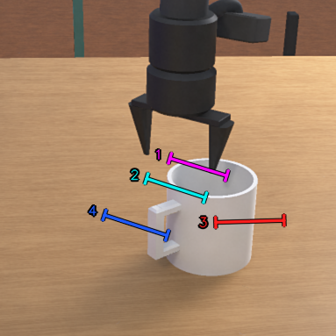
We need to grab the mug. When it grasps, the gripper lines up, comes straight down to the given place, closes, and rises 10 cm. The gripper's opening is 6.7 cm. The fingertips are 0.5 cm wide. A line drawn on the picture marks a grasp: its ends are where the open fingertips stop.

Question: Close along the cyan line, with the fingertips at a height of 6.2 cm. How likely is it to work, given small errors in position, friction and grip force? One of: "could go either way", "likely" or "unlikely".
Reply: likely
